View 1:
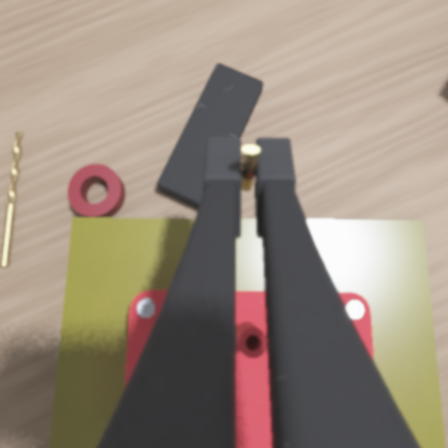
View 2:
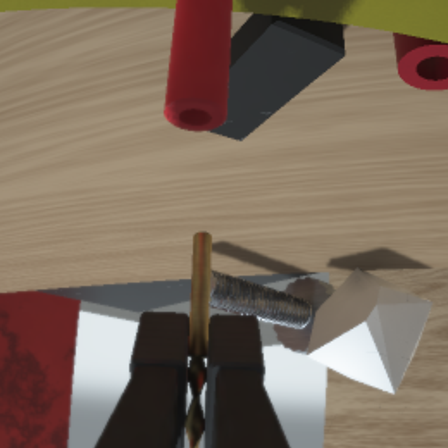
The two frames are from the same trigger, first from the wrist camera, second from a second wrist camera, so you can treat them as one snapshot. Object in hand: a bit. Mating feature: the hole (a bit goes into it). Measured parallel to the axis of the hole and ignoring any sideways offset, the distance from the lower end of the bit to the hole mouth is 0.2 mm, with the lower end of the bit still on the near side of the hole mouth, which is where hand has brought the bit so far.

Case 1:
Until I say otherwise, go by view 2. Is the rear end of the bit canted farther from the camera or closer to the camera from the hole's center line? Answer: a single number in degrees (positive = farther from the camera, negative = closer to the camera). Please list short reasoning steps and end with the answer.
If it were straight, the bit would be seen about 70° from end-on
It's seen about 68° from end-on
Its rear end leans 70 - 68 = 2° closer to the camera, so its leading end points farther from the camera
Final answer: -2
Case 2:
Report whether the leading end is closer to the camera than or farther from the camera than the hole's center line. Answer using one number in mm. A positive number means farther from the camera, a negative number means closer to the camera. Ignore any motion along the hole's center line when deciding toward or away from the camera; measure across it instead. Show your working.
Leading end at (202, 234), hole at (195, 117)
Gap along the axis ≈ 0.2 mm
Pushed straight in, it lands at (202, 233)
Its miss has a component of 110.3 px farther from the camera
Scale that way ≈ 2.73 px/mm
Offset = 110.3 / 2.73 = 40.4 mm
Final answer: 40.4
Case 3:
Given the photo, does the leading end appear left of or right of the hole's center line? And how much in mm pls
2.3 mm right
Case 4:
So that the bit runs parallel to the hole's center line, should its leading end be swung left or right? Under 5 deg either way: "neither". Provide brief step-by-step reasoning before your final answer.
Leading end at (202, 234)
30 mm back along its center line: (196, 397)
If it were straight, that would be at (192, 398)
The difference has a component of 4.0 px right
At about 5.78 px/mm, that's 4.0 / 5.78 = 0.7 mm
Its rear end leans asin(0.7 / 30) = 1° that way, so its leading end points left
Final answer: neither
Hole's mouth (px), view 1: (253, 342)
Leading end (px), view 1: (246, 185)
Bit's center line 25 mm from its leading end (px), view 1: (248, 171)
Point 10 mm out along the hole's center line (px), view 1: (255, 345)
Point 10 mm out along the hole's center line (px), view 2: (189, 193)
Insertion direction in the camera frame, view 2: [0.06, -0.99, 0.15]
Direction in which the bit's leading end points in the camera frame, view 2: [0.04, -0.98, 0.19]
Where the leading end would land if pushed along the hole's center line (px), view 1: (246, 185)
